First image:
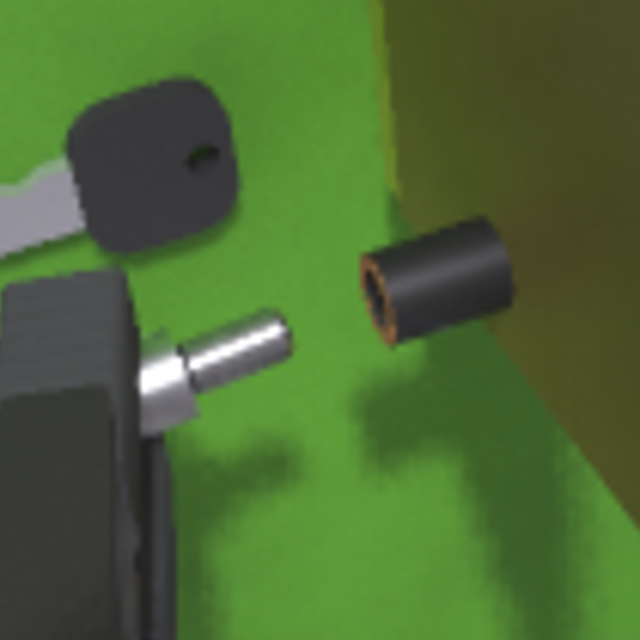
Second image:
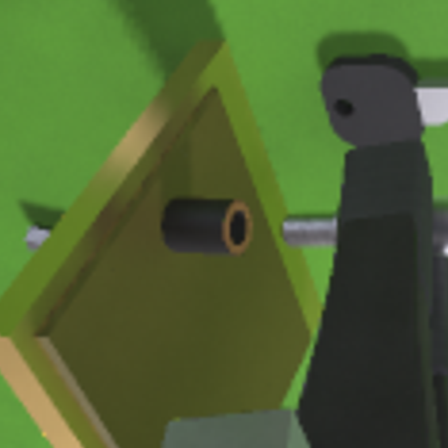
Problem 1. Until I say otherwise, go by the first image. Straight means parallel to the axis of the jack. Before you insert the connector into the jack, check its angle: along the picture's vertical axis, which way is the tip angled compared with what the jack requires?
Up

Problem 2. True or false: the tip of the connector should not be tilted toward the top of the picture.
True
